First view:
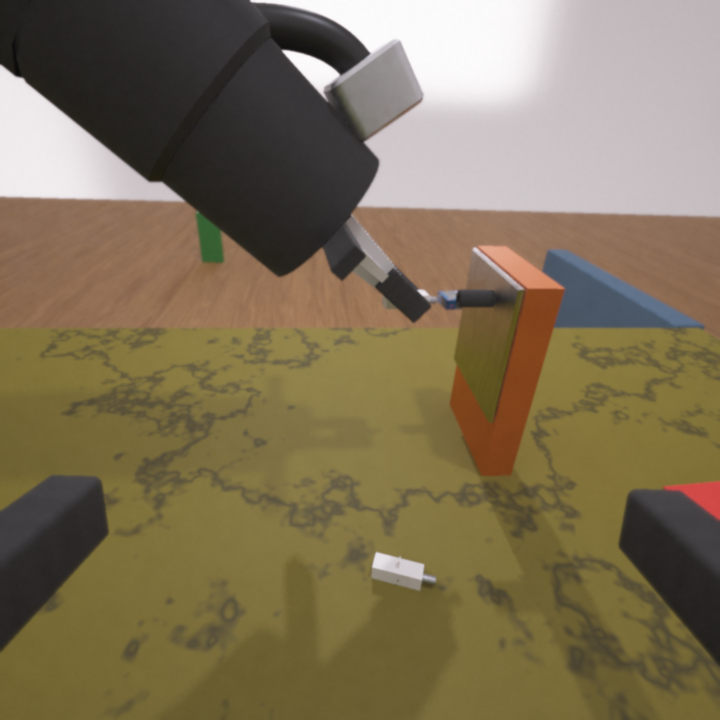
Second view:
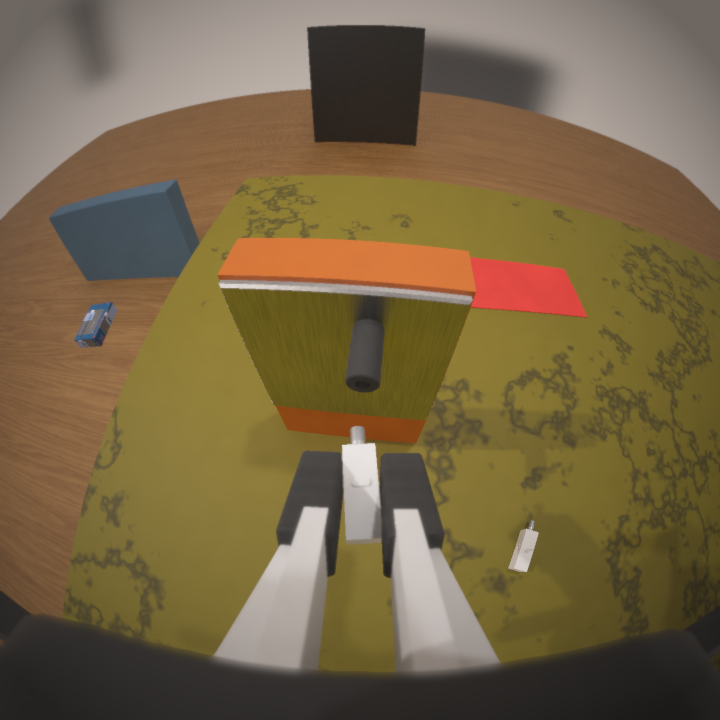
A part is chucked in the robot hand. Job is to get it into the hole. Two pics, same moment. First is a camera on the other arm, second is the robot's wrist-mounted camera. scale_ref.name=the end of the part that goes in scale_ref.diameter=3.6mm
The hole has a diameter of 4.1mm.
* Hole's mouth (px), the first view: [458, 298]
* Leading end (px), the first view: [435, 300]
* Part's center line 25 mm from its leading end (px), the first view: [390, 299]
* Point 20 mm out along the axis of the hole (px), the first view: [420, 298]
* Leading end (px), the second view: [357, 429]
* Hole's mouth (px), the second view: [362, 384]
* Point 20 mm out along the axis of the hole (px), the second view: [353, 457]
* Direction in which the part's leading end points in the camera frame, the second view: [-0.06, -0.78, 0.62]
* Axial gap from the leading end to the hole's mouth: 12 mm
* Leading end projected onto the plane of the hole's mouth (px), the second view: [362, 386]
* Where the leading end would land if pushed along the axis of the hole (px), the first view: [458, 300]

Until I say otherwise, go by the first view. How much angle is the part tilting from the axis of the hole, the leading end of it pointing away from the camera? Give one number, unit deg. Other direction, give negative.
+10.3

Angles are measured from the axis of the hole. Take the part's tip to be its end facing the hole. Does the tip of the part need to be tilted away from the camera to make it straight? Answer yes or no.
no

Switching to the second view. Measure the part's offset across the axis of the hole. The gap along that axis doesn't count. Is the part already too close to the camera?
No
